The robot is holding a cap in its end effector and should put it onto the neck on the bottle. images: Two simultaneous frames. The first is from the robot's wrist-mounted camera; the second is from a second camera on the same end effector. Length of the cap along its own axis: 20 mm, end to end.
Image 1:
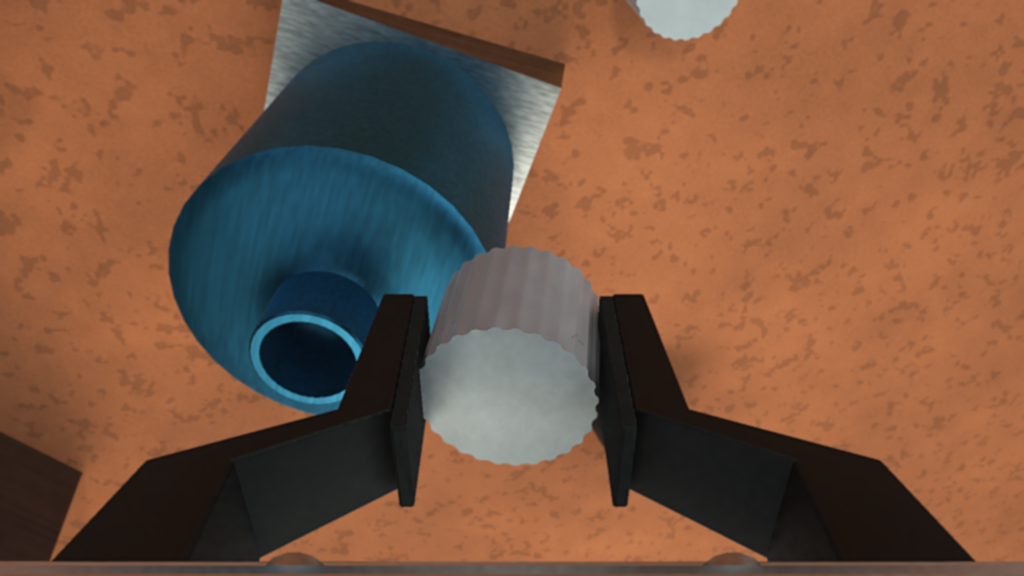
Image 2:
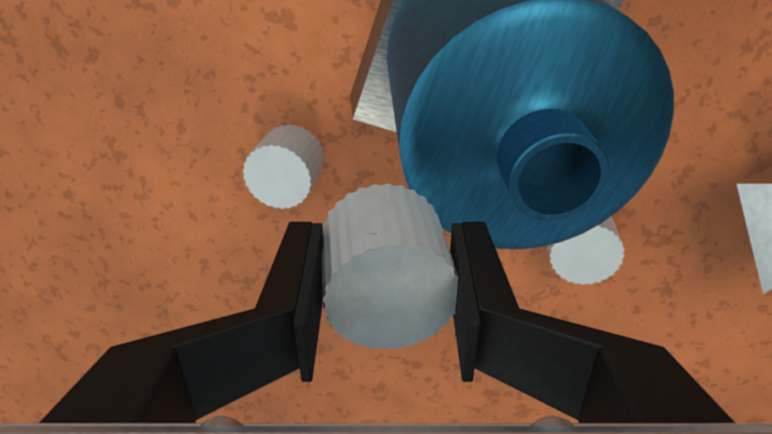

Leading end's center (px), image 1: (521,313)
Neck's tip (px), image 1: (308,360)
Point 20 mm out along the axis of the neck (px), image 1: (269,450)
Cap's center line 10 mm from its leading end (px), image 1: (514,355)
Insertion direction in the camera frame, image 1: [0.05, -0.56, 0.83]
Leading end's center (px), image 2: (381,235)
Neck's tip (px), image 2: (559,180)
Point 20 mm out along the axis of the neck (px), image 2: (595,240)
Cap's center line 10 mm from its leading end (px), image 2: (386,266)
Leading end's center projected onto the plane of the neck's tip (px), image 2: (381,233)
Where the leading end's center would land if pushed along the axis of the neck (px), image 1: (521,310)

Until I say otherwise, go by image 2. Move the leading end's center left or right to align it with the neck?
Right

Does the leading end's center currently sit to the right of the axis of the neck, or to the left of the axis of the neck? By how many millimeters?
Left, 36.5 mm

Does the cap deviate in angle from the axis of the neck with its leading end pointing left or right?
Left

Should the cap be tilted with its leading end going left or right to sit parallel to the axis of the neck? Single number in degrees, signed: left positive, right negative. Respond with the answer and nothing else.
-3

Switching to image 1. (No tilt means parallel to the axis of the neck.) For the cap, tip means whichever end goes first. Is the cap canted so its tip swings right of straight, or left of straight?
Right

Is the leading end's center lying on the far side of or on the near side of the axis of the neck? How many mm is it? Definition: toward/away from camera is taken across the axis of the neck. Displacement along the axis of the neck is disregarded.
Near side, 20.3 mm

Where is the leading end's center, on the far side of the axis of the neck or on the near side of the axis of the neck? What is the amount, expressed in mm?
Near side, 20.3 mm
